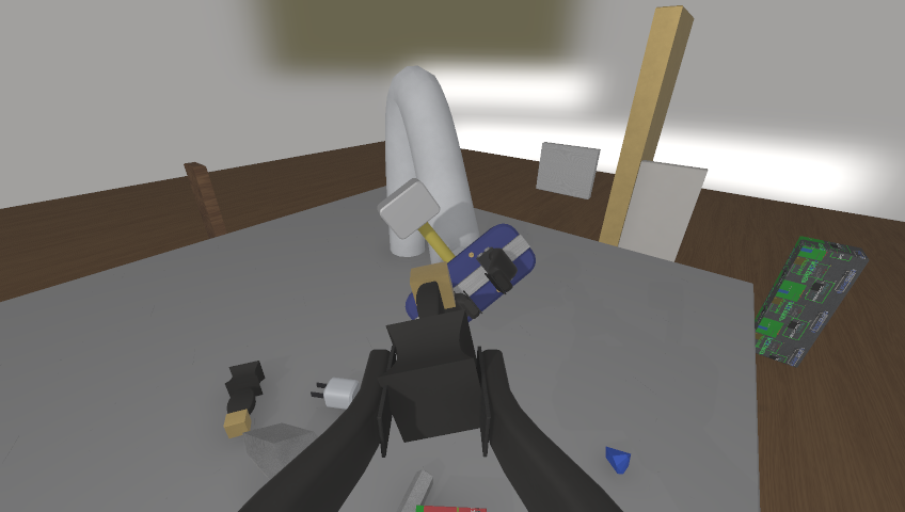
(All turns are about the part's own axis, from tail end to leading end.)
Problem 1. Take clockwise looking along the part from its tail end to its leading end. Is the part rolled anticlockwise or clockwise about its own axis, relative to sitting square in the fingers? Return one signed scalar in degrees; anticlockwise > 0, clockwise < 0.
+13

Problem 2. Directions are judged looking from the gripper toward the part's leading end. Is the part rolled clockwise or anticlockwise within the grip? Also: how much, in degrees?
Anticlockwise, 13 deg

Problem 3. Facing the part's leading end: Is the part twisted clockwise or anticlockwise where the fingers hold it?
Clockwise

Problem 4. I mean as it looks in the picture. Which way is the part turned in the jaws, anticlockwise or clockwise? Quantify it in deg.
Anticlockwise, 13 deg
